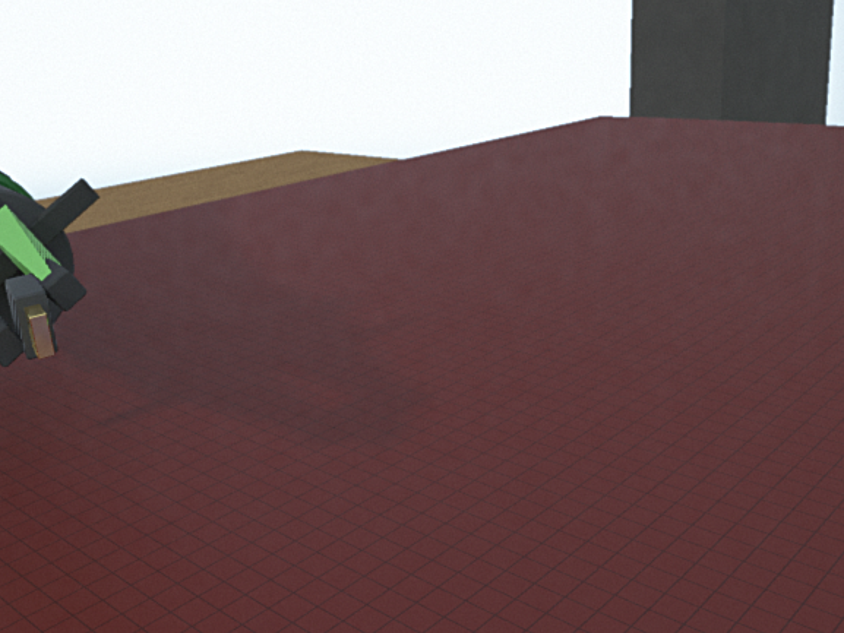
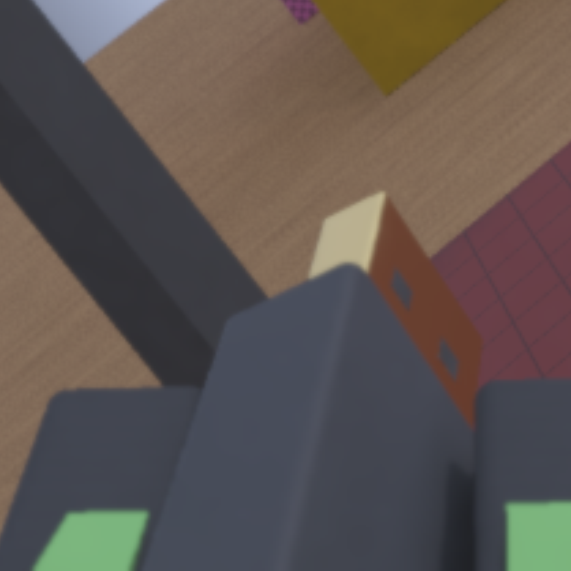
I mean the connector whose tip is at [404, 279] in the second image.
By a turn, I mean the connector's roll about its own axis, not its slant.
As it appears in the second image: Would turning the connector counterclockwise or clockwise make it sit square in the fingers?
clockwise

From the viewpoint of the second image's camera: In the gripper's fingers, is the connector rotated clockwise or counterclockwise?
counterclockwise
